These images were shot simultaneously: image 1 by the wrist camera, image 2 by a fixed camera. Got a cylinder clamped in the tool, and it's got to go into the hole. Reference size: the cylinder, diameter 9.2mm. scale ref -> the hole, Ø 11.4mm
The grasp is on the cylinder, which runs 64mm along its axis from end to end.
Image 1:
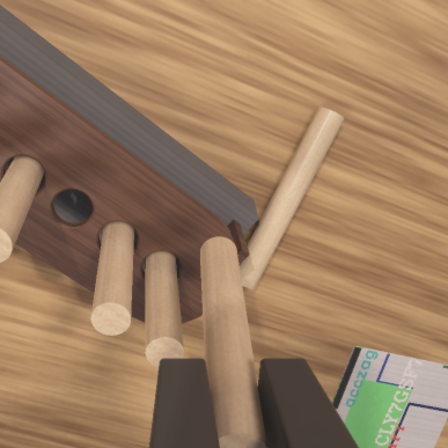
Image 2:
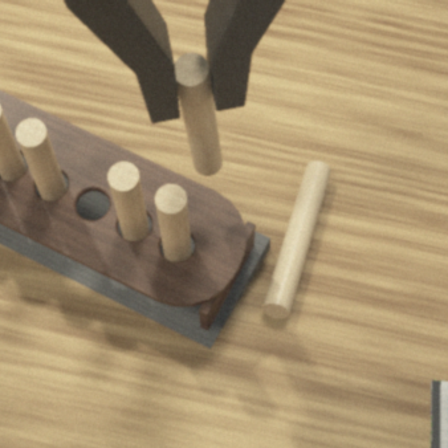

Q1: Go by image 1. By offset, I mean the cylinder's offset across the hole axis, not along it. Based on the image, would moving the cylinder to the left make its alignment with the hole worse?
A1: No
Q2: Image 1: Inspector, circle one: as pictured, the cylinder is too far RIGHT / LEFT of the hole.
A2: Right
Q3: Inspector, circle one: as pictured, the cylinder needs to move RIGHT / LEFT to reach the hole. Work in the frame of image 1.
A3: Left
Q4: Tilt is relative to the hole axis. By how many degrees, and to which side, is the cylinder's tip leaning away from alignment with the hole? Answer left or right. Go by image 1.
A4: 3 degrees, right
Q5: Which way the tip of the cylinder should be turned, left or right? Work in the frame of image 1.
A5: It should be turned to the left.
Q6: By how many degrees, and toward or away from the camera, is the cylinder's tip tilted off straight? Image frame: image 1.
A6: 2 degrees, toward the camera.
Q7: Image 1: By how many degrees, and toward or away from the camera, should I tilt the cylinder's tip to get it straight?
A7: 2 degrees, away from the camera.
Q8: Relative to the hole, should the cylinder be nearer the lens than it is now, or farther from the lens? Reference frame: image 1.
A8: Nearer
